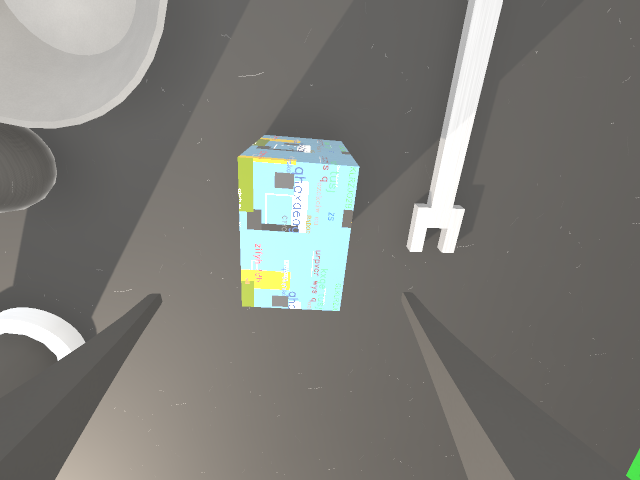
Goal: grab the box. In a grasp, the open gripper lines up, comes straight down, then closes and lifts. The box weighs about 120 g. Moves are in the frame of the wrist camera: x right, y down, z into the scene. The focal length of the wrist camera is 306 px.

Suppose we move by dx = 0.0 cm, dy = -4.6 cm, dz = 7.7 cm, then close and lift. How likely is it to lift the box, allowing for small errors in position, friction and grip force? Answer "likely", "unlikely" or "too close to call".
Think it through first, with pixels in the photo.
Open fingertips: (225, 200) and (368, 200)
Their height above the table: 5.7 cm
Way in: clear.
The fingers overlap it by 3.7 cm from their tips.
Width at the pads: 5.7 cm
Once gripped, the pads press on it head-on.
Weight: about 120 g
Center of mass: (297, 213), 1.2 cm horizontally from the middle of where it's gripped
The pads can hold that.
Answer: likely

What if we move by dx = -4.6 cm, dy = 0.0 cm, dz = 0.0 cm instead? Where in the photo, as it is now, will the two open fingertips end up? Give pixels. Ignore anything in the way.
(34, 297) and (278, 295)

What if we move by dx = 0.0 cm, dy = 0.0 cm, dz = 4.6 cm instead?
(207, 280) and (378, 280)

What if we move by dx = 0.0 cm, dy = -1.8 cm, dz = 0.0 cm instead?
(161, 247) and (401, 246)
